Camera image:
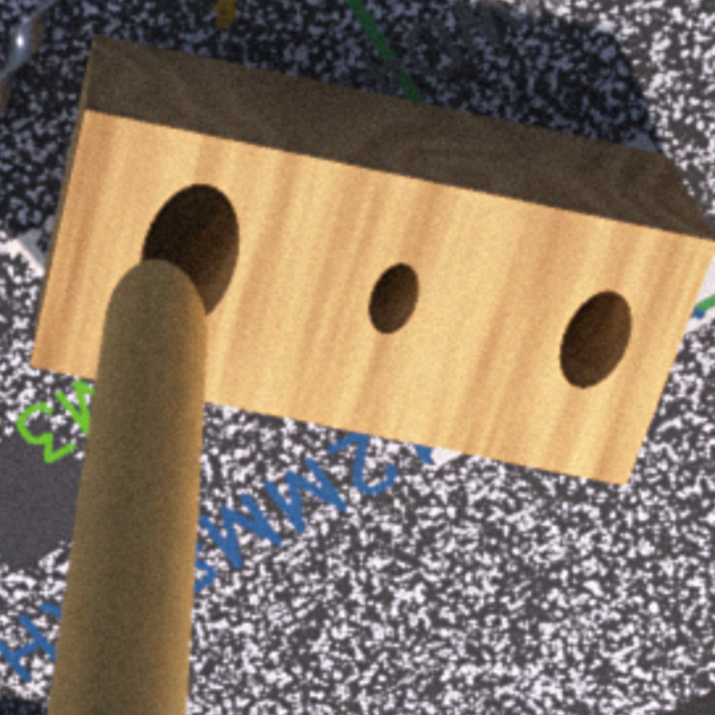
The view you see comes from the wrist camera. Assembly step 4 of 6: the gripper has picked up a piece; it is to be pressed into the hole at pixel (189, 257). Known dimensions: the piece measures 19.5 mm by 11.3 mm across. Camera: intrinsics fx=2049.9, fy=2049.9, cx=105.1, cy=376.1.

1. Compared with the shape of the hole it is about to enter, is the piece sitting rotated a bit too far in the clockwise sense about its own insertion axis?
No
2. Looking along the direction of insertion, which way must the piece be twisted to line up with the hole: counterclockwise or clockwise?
clockwise
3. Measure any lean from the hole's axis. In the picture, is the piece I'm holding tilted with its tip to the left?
No
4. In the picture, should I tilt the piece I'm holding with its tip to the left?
Yes
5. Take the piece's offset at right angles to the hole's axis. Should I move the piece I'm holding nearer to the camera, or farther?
I should move it farther.
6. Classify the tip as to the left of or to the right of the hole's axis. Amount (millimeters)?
3.9 mm left
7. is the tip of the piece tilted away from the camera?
no
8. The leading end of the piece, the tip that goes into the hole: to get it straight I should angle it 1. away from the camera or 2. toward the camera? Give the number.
1
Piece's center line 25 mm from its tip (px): (142, 469)
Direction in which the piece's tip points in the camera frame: [0.07, -0.52, 0.85]
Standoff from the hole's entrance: 40.8 mm
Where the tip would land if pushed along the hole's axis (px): (158, 193)
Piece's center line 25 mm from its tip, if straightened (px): (152, 454)
